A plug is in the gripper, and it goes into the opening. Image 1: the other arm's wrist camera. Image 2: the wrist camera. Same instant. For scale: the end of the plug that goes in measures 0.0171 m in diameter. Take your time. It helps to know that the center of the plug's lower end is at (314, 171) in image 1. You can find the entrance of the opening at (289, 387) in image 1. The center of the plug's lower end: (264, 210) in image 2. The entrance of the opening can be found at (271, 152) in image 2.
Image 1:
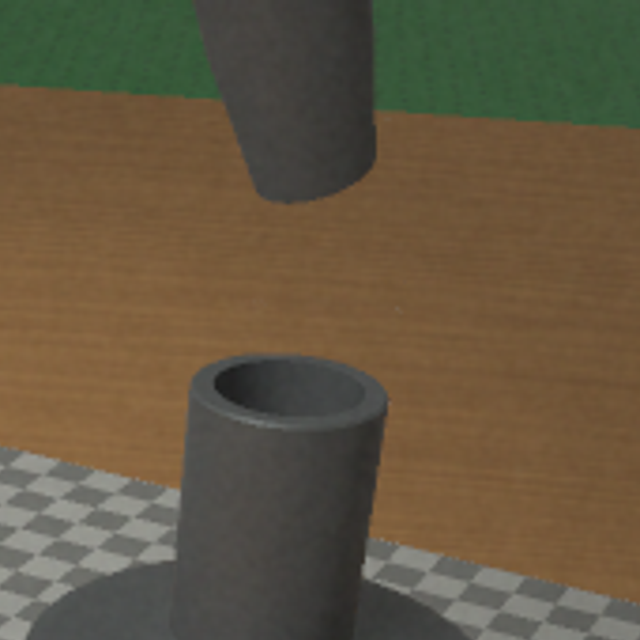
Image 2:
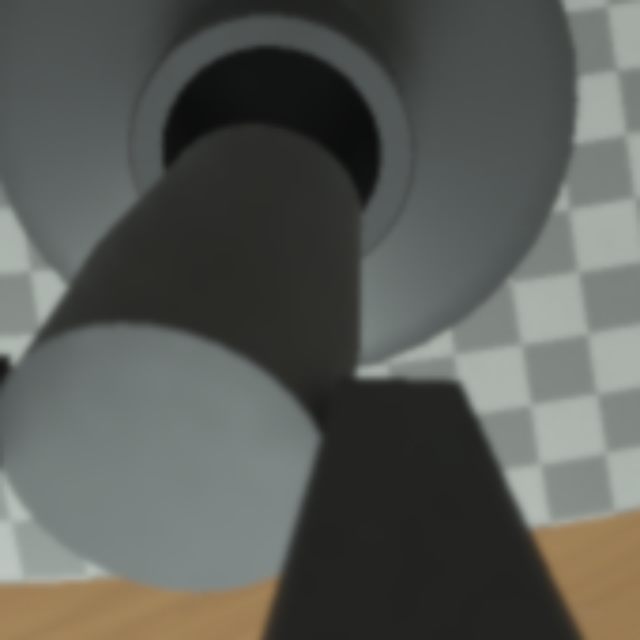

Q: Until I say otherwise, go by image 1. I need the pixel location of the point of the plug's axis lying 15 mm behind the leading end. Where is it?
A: (288, 29)
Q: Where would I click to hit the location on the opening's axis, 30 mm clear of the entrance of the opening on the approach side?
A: (323, 105)
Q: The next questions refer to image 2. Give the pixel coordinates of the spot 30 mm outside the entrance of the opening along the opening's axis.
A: (262, 229)
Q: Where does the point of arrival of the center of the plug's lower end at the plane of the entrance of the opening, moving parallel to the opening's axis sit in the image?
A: (271, 153)
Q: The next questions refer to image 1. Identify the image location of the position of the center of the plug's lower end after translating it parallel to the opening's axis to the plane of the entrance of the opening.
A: (289, 387)
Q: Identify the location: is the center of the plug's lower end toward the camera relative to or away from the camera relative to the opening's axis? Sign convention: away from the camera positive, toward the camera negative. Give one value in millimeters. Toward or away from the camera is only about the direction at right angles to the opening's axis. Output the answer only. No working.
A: -0.1
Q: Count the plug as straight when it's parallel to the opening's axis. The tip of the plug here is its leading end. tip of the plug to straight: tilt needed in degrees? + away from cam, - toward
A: -11°
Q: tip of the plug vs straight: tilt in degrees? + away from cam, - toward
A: +11°
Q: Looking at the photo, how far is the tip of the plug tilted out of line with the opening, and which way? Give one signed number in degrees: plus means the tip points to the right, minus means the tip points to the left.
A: 17°
